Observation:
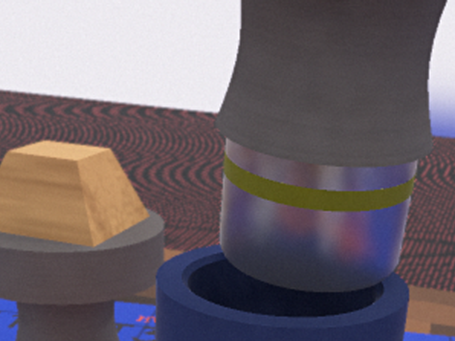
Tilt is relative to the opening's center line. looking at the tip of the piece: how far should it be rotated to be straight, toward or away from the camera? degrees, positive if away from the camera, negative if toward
-6°

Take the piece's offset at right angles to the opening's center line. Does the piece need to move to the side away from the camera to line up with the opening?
No

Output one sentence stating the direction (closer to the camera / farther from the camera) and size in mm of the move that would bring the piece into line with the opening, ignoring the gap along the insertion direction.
Move it 5.6 mm closer to the camera.

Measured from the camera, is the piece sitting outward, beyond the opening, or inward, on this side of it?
Outward

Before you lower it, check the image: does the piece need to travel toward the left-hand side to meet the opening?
Yes

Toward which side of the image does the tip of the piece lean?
Left

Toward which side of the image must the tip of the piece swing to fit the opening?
Right
